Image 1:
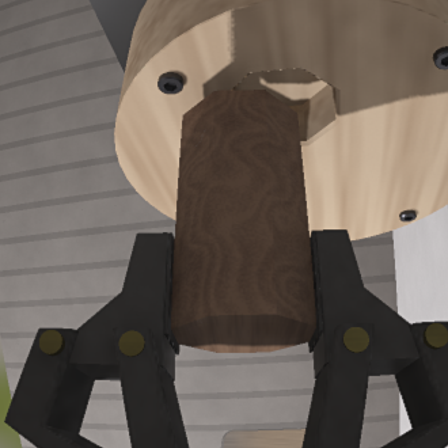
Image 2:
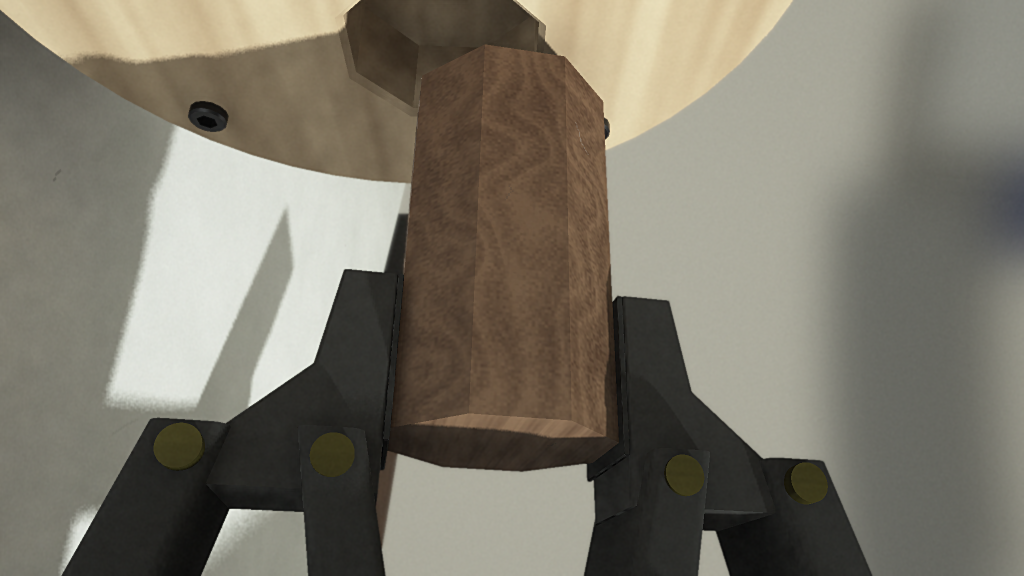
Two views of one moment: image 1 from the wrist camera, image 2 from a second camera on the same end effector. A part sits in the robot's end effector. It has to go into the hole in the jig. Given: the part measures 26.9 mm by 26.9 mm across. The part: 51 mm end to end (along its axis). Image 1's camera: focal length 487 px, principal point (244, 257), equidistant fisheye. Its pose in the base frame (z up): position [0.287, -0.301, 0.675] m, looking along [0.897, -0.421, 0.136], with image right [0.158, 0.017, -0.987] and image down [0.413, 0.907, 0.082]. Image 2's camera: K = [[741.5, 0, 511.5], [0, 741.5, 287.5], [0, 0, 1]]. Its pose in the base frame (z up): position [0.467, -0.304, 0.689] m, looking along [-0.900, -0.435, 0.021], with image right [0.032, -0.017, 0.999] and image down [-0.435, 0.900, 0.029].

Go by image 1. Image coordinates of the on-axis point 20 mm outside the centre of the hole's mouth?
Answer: (286, 176)
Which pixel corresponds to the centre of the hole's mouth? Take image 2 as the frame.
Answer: (443, 53)
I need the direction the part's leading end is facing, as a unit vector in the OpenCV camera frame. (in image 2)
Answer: [0.02, -0.90, 0.44]
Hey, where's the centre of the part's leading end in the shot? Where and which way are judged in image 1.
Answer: (240, 128)
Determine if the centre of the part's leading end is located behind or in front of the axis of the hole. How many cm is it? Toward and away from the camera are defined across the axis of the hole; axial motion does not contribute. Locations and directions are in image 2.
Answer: 0.37 cm behind
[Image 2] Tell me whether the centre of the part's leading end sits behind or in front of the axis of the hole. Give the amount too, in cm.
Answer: 0.37 cm behind
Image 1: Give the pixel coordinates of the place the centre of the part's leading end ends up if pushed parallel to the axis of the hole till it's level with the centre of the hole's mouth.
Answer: (239, 106)
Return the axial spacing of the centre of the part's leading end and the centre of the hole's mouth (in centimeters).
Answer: 0.75
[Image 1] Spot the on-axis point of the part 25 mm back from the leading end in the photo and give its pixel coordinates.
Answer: (241, 218)
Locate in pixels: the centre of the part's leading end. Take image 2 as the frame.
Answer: (507, 112)
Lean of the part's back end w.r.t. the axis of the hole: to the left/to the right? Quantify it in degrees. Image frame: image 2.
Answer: 0°
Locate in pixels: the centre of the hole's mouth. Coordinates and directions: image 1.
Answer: (281, 112)
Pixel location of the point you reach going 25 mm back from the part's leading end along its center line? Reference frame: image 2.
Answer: (503, 257)
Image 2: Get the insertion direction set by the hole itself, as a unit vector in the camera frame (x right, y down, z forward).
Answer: [0.02, -0.90, 0.44]
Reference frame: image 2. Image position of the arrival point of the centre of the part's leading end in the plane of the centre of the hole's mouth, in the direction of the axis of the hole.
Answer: (508, 74)
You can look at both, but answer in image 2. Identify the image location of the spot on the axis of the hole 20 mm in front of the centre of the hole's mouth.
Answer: (434, 162)
